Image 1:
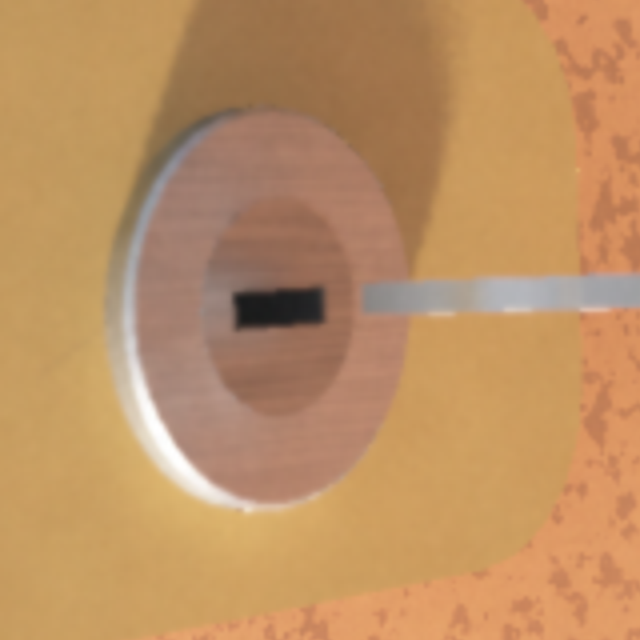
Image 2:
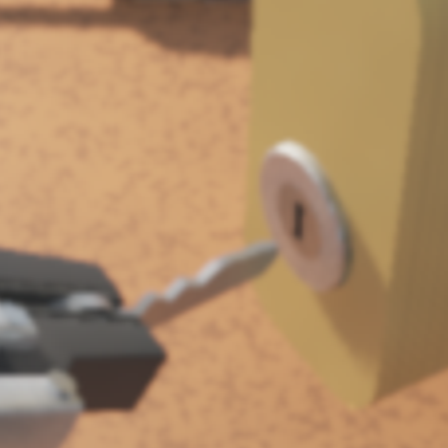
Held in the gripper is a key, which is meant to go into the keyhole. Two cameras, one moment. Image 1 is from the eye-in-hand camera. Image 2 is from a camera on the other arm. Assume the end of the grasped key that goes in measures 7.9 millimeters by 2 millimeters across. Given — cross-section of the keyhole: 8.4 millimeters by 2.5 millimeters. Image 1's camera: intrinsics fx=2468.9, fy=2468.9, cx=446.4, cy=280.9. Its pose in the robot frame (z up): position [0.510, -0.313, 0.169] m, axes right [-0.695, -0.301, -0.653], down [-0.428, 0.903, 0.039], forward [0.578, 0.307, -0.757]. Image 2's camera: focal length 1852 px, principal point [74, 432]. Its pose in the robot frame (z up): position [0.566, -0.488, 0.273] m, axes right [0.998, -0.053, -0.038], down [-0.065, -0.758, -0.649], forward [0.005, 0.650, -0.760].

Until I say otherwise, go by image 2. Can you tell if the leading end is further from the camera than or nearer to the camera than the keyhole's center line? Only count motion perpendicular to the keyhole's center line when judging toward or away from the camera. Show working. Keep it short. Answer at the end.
Image 2: leading end at [275, 248], keyhole at [298, 221]
Image 1: leading end at [374, 299], keyhole at [279, 308]
Let g be the gap along the axis, d the offset away from image 2's camera, and s the offset downward in image 2
s ≈ 2.8 mm
In image 2 it looks 5.4 mm out along the axis: 0.9 g + 0.43 d = 5.4
In image 1 it looks -0.6 mm across the axis (down is positive): 0.61 d - 0.79 s = -0.6
Solving: g = 4.7 mm, d = 2.6 mm
=> Further
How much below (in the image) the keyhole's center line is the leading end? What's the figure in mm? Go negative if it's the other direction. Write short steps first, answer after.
Leading end at [275, 248], keyhole at [298, 221]
Gap along the axis ≈ 4.8 mm
Pushed straight in, it lands at [299, 238]
Its miss has a component of 16.4 px toward the bottom of the picture
Scale that way ≈ 5.91 px/mm
Offset = 16.4 / 5.91 = 2.8 mm
=> 2.8
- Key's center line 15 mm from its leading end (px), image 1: [567, 293]
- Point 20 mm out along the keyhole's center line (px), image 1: [523, 310]
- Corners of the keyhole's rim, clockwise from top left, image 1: [232, 291], [324, 286], [326, 324], [233, 331]
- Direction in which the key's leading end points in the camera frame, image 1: [-0.79, 0.03, 0.61]
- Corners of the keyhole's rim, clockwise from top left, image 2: [296, 198], [304, 206], [301, 243], [293, 234]
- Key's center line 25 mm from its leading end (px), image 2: [149, 310]
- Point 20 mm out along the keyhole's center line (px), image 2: [196, 263]
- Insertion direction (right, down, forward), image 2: [0.88, -0.38, 0.28]
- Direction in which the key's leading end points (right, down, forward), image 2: [0.86, -0.44, 0.25]
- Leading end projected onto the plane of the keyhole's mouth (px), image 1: [320, 298]
